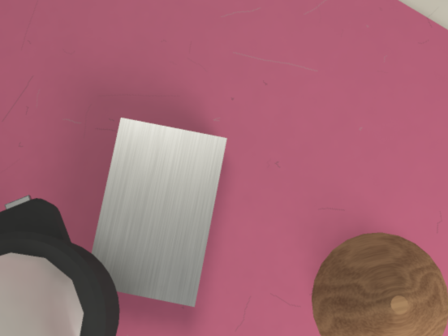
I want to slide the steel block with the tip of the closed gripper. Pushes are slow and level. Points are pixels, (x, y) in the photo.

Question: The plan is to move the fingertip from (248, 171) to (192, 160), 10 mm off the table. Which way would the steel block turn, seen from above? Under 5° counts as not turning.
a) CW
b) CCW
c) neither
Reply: b
